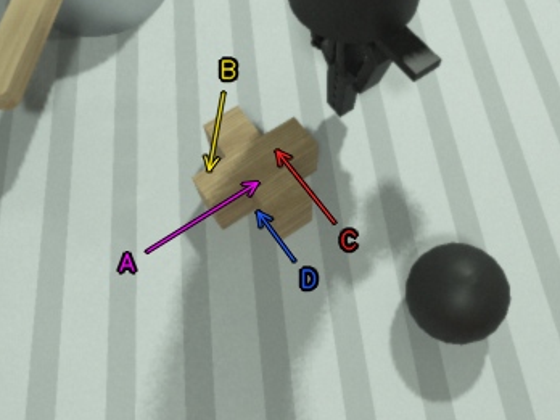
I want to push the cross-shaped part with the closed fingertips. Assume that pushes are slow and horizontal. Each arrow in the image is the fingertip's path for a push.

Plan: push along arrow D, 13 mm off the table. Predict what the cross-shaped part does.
It slides, and turns clockwise by about 10° (seen from above).

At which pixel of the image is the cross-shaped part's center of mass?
[258, 173]

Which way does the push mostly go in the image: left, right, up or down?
up

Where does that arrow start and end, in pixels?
From [294, 260] to [258, 212]
